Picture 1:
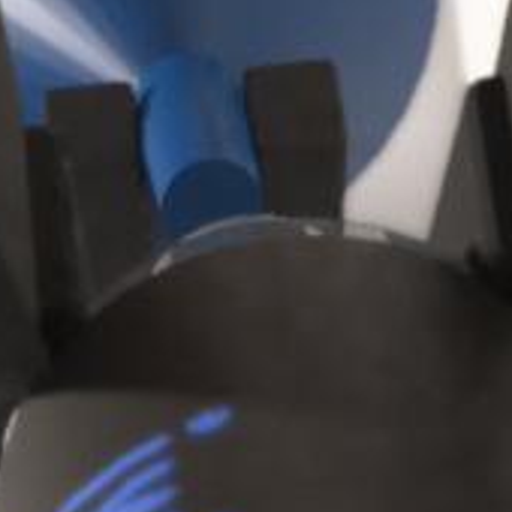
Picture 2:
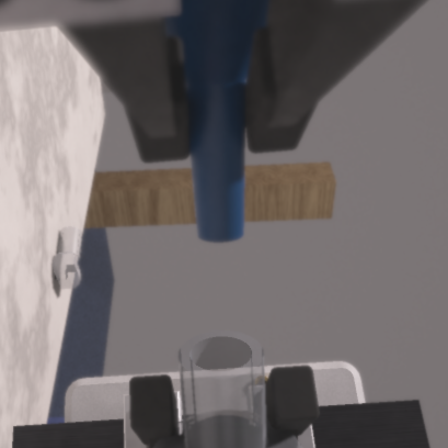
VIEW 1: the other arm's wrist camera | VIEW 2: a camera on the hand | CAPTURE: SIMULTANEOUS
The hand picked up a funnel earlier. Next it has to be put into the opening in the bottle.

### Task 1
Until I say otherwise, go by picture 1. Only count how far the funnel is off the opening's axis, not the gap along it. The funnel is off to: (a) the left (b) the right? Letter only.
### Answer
a
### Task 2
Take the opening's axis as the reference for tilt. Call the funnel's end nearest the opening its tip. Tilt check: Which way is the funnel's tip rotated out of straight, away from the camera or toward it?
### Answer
The tip is rotated 3° away from the camera.
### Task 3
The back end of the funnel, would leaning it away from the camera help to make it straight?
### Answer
Yes
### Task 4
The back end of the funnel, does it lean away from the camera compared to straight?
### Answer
No
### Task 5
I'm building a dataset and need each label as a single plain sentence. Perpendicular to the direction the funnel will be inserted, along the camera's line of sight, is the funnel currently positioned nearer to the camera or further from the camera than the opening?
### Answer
It is positioned nearer to the camera.
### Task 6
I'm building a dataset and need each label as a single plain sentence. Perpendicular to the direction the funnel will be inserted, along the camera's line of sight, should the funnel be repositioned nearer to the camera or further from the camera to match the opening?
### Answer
It should be repositioned further from the camera.
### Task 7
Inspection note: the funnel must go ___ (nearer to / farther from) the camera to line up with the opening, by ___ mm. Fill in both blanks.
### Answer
Farther from, 1 mm
